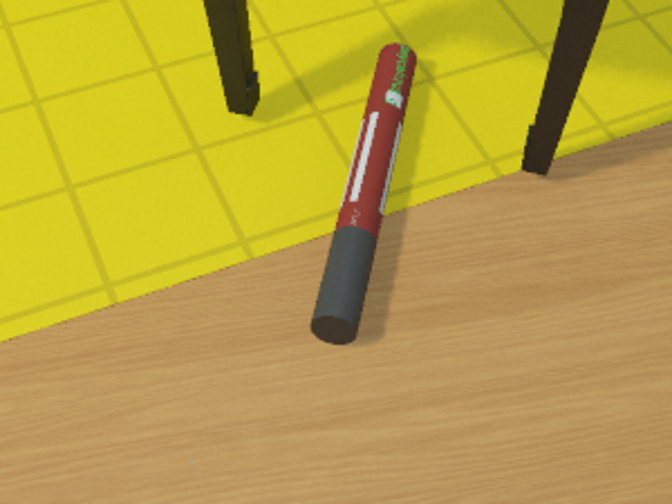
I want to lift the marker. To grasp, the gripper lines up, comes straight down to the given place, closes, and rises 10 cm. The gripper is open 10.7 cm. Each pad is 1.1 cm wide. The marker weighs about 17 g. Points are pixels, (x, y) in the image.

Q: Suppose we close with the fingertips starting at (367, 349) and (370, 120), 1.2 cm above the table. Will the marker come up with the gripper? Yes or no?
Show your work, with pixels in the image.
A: Way in: a finger hits the marker at (382, 112).
Answer: No
